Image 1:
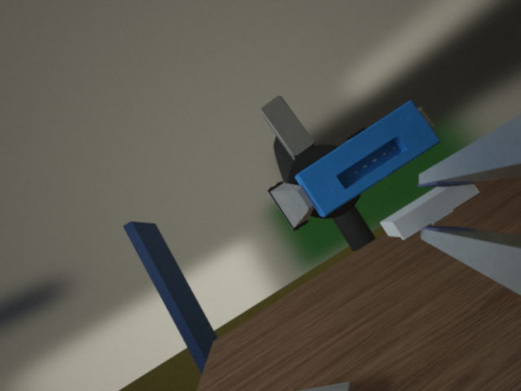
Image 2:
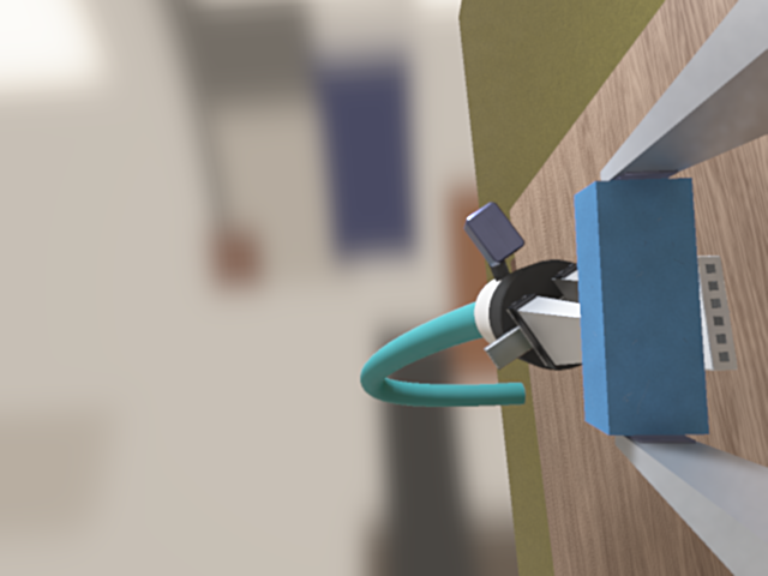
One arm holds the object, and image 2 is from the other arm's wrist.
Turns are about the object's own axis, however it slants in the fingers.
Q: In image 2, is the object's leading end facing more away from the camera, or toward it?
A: toward

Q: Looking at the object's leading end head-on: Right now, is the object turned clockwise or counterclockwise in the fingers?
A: clockwise

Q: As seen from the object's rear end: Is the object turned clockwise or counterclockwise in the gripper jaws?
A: counterclockwise

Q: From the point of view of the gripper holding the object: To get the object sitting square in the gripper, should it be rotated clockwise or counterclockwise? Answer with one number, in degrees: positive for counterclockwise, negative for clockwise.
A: -31
